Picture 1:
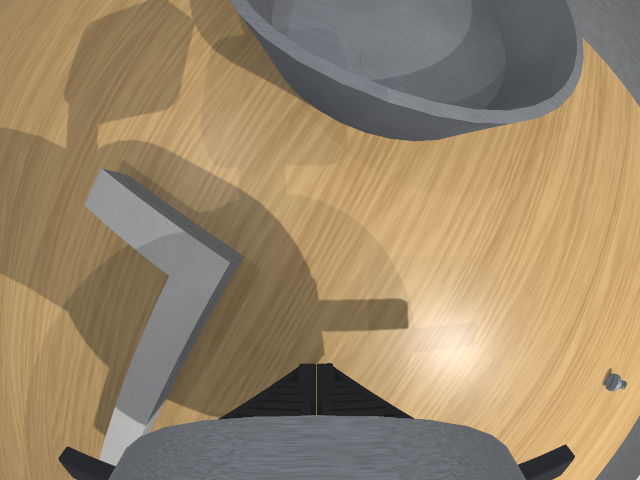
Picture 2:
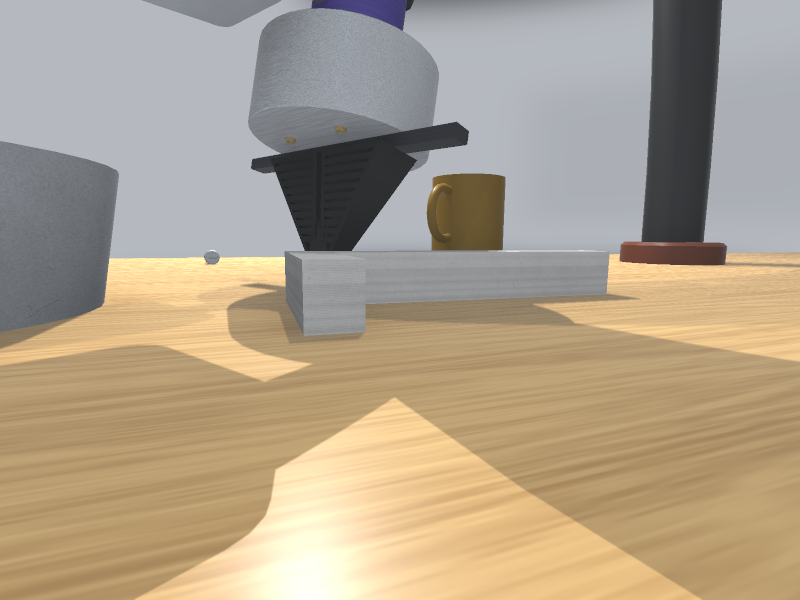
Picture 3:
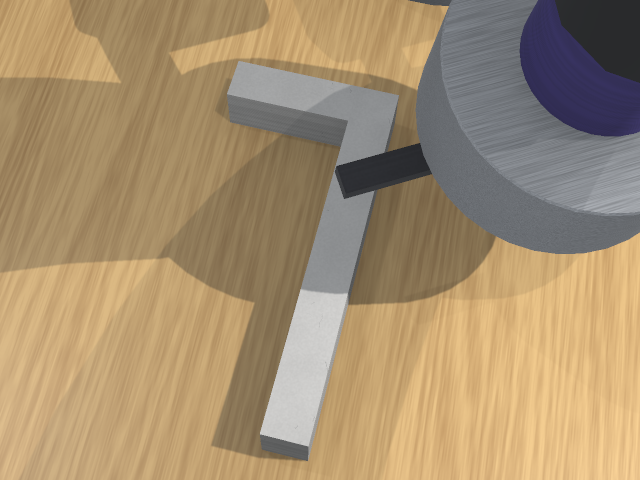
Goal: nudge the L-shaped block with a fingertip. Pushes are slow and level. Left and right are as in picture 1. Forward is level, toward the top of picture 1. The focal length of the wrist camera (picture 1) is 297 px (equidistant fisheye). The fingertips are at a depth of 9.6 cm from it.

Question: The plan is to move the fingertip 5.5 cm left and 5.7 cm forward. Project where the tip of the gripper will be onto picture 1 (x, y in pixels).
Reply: (158, 211)

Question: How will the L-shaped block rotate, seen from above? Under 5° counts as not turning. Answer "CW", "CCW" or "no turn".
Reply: CCW

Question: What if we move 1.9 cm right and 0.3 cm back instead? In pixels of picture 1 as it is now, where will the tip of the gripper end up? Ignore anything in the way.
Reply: (369, 381)
